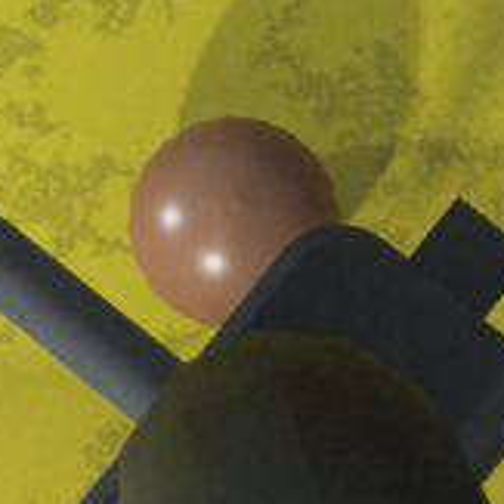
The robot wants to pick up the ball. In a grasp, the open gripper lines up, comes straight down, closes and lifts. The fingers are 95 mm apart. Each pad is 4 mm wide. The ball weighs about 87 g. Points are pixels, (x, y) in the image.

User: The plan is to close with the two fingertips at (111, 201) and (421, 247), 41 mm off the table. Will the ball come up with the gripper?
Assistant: Yes
